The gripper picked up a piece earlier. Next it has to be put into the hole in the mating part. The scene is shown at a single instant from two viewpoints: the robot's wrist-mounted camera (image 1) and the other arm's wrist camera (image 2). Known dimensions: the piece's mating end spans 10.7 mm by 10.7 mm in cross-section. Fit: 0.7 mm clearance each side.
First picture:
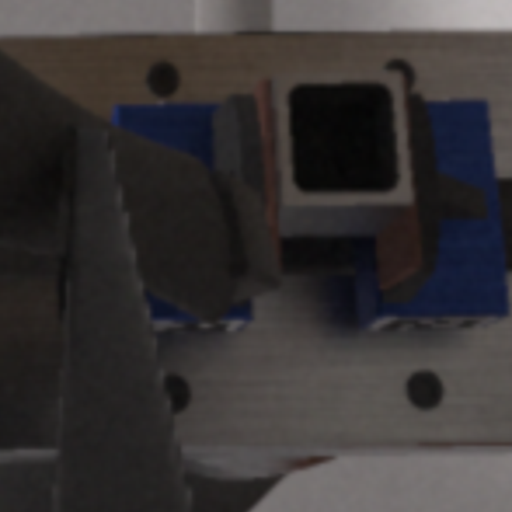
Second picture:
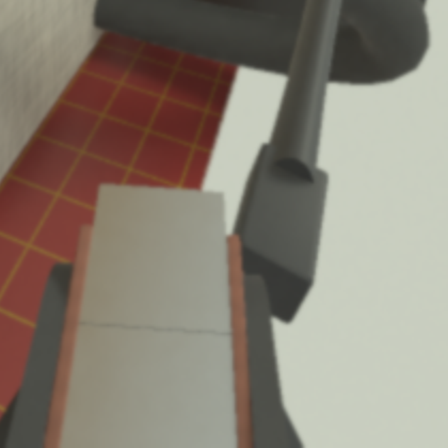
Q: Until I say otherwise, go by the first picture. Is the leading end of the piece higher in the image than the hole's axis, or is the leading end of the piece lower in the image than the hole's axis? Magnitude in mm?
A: Lower, 12 mm
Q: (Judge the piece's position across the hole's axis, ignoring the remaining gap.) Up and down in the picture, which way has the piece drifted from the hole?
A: Down
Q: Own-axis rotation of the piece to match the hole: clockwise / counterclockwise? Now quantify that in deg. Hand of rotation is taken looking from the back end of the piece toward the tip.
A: Clockwise, 11 deg
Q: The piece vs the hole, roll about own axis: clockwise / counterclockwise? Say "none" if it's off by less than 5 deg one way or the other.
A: Counterclockwise
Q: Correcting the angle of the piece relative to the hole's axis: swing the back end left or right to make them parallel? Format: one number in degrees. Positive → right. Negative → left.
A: 19
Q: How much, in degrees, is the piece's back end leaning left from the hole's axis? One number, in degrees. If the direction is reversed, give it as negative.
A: 19
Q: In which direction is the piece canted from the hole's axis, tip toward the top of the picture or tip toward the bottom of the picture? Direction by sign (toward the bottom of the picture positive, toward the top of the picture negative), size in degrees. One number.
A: 0
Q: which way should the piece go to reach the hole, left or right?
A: right
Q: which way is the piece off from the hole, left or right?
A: left
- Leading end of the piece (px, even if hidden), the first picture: (226, 250)
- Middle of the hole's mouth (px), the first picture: (343, 137)
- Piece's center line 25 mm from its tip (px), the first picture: (166, 222)
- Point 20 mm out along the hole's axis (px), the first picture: (369, 104)
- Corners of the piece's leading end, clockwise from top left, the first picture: (173, 215), (259, 192), (281, 287), (193, 310)
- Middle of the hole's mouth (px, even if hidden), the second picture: (159, 230)
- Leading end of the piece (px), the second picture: (263, 284)
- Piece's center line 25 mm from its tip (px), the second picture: (295, 132)
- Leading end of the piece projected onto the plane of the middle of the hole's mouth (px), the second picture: (265, 302)
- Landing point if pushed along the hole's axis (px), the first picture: (225, 253)
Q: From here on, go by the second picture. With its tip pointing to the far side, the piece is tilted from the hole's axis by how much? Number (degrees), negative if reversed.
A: -2
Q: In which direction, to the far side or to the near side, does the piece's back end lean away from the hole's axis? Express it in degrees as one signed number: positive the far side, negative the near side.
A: 2
